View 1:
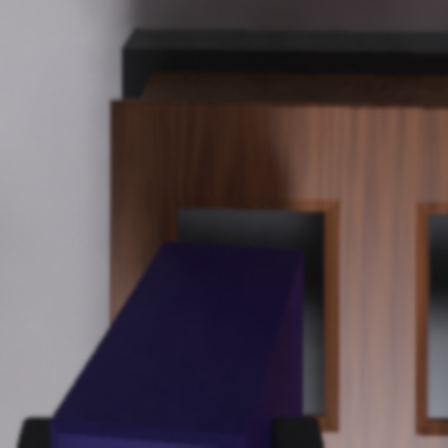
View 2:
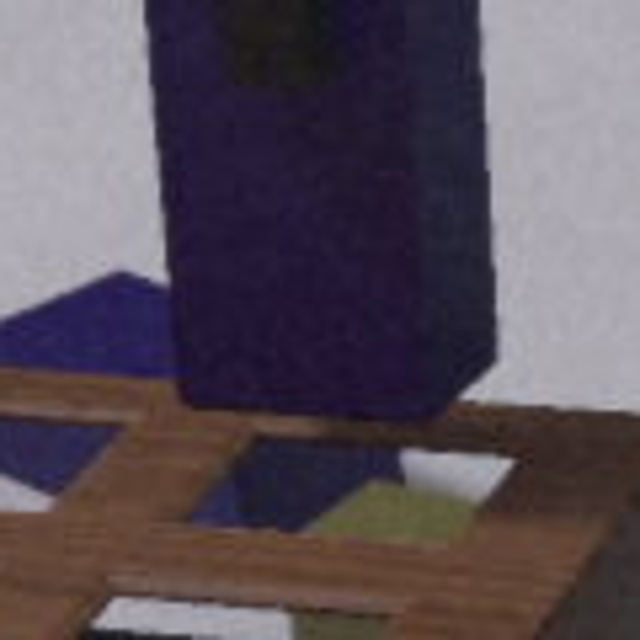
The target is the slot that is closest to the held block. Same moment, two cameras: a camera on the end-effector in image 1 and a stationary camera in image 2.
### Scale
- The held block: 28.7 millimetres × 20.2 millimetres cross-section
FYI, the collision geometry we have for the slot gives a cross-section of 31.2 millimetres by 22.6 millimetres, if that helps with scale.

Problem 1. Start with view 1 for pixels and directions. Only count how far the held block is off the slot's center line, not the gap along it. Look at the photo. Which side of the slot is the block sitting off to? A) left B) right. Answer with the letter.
A

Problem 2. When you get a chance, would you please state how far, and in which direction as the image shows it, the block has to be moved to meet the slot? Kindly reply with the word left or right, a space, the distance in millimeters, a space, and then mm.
right 2.2 mm

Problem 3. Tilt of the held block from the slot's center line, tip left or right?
right

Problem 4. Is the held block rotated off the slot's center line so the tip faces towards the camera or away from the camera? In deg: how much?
towards, 1°
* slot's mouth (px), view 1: [250, 314]
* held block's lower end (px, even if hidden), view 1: [234, 342]
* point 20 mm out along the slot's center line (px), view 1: [247, 368]
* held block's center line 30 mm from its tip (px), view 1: [197, 436]
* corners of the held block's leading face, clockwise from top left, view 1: [172, 246], [296, 254], [296, 440], [172, 429]
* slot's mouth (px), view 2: [348, 480]
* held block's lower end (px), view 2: [340, 390]
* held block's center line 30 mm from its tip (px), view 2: [321, 113]
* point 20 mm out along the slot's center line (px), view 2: [327, 308]
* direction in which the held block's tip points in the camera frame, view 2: [0.05, 0.91, 0.41]
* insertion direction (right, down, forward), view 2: [0.09, 0.86, 0.51]
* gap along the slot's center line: 9.5 mm
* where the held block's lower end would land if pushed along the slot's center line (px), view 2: [350, 470]
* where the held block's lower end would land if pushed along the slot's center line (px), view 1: [235, 318]

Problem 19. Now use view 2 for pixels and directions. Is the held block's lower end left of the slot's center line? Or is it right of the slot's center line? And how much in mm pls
right, 0.3 mm
